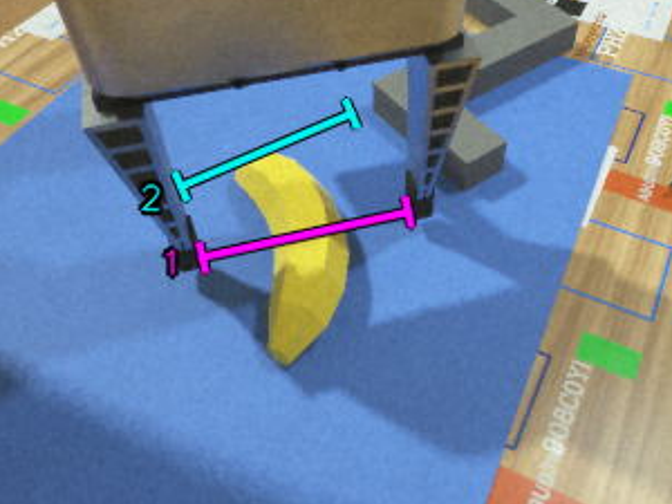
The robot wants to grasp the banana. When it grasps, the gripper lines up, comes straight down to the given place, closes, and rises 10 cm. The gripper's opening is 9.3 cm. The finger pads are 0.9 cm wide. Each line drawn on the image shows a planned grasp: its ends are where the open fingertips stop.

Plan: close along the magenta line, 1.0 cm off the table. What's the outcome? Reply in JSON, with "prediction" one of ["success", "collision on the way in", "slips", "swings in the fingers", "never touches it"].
{"prediction": "success"}
